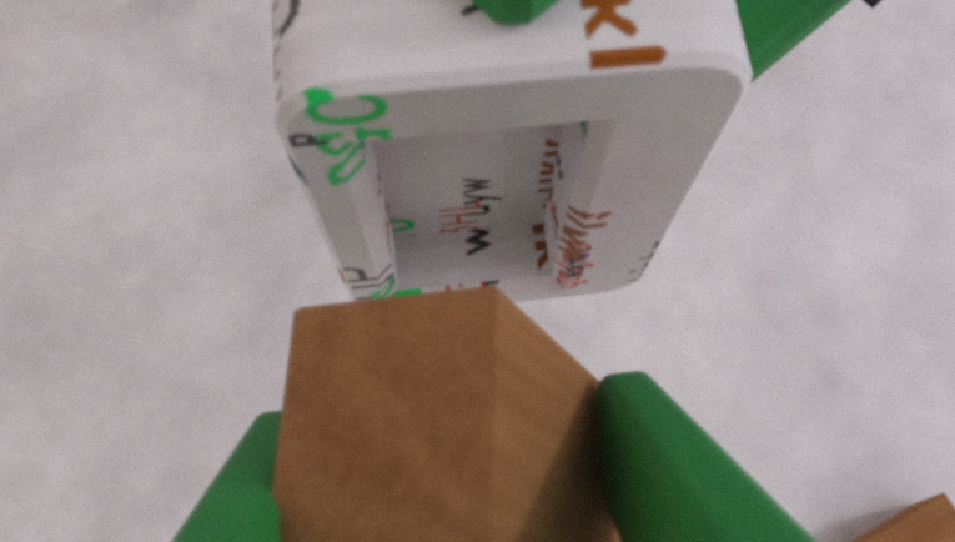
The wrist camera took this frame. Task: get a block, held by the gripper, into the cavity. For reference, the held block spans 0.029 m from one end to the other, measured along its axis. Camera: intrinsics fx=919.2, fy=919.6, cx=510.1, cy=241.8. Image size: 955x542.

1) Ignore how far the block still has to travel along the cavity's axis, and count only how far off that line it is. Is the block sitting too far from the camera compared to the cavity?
No
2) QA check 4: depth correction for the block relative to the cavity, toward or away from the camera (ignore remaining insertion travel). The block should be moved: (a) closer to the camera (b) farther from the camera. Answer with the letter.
b
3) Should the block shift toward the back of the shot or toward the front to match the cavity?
Toward the back
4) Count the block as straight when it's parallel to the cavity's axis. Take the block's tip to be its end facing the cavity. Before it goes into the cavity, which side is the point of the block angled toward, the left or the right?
It's angled toward the right.
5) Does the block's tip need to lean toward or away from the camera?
It needs to lean toward the camera.
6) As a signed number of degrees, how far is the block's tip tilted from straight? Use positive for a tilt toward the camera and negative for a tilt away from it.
-3°
